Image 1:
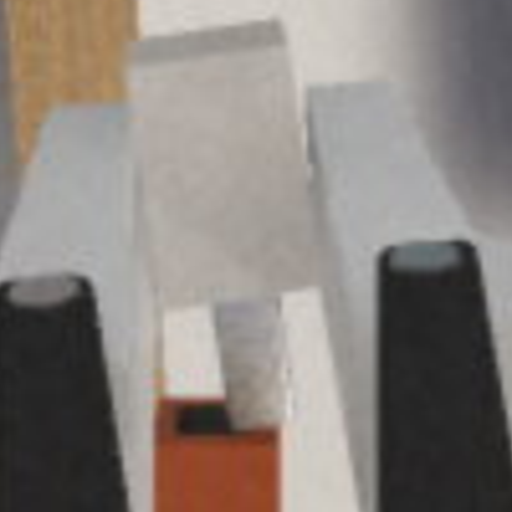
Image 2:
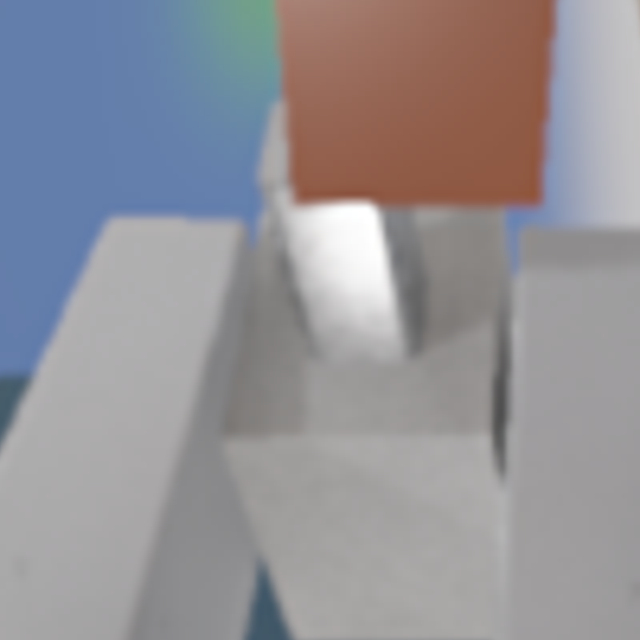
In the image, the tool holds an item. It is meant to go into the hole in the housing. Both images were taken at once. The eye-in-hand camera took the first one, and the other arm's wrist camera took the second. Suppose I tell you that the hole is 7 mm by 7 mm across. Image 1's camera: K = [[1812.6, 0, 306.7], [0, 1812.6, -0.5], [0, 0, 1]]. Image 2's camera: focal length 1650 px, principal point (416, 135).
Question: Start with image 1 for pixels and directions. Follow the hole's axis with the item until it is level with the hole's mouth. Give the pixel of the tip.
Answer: (263, 421)

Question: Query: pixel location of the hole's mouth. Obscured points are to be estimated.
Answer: (216, 419)

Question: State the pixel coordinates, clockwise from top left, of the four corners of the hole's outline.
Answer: (180, 404), (256, 404), (253, 434), (174, 435)

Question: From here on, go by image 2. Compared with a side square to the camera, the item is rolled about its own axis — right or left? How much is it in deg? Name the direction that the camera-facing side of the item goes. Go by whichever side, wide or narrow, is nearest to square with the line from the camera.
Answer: Left, 16 degrees

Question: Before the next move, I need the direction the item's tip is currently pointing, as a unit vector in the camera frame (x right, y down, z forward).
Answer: [-0.13, -0.70, -0.70]

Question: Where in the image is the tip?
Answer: (325, 137)

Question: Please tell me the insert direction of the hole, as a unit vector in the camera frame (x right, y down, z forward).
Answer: [0.00, -0.72, -0.70]

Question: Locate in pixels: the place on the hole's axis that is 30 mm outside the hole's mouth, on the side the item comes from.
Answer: (416, 484)

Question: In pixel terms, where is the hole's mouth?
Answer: (416, 122)

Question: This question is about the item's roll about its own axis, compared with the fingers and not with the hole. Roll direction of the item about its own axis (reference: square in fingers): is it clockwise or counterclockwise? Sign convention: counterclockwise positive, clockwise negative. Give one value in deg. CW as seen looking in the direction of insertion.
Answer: 0

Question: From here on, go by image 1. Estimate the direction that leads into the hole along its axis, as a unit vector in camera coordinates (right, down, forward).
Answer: [0.01, 0.99, 0.16]

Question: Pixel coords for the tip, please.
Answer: (263, 415)

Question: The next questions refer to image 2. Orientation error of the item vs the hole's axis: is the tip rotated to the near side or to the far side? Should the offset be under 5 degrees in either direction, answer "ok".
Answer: ok

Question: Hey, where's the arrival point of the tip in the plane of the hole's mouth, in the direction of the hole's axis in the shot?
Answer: (325, 130)

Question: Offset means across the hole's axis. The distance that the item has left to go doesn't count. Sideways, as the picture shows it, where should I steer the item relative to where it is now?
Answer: Further right

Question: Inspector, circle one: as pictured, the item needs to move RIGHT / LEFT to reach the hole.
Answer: Right

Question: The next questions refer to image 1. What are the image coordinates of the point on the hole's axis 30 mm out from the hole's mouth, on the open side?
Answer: (209, 94)

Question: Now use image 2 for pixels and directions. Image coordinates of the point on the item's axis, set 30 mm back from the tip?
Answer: (409, 488)

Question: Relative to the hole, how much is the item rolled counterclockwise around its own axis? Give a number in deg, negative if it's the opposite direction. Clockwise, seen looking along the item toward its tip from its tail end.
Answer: 4

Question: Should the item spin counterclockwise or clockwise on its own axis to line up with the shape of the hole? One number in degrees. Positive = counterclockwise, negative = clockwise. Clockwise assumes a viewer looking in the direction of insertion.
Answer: -4

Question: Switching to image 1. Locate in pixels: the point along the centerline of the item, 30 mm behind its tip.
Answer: (213, 91)

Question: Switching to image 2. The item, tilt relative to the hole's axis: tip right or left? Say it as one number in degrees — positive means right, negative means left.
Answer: -7

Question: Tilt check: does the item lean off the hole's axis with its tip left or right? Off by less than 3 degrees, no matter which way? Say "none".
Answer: Left

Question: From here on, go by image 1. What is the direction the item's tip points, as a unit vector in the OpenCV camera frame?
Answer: [0.14, 0.98, 0.14]

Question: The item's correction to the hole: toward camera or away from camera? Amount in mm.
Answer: Away from camera, 0.8 mm.

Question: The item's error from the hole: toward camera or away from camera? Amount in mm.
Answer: Toward camera, 0.8 mm.

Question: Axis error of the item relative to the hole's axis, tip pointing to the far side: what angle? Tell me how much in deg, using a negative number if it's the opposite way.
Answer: -1
